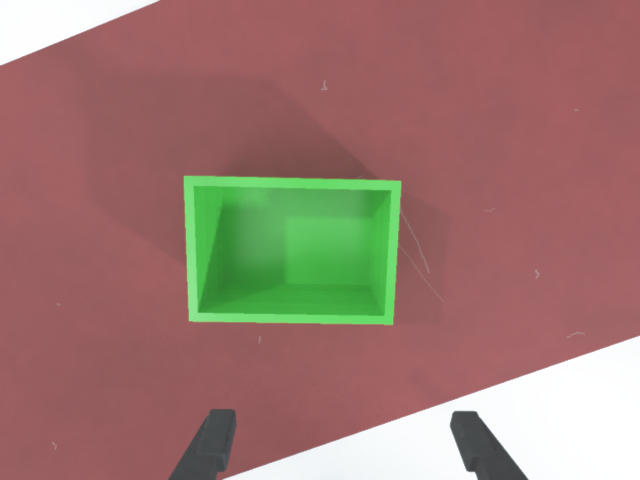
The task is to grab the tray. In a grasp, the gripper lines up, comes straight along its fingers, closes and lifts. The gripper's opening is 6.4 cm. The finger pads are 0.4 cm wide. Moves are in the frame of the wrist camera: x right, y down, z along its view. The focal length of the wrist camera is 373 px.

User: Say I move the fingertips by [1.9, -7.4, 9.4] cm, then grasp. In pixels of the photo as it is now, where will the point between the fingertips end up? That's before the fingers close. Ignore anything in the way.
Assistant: [368, 201]

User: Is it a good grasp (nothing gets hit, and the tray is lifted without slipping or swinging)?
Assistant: Yes
